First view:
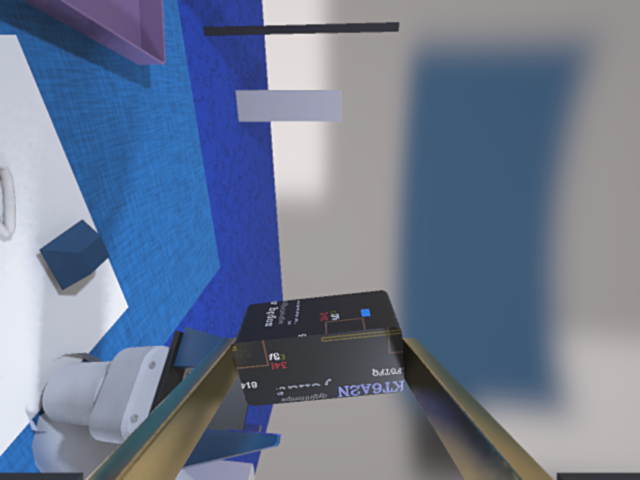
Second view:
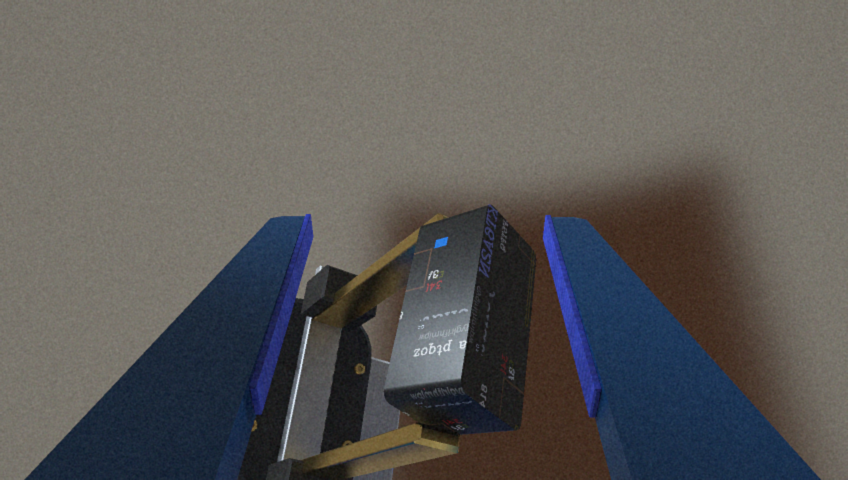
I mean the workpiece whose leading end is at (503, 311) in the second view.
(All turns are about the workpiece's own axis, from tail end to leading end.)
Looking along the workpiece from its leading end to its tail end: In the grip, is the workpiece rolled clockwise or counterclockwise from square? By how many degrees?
clockwise, 7.0°
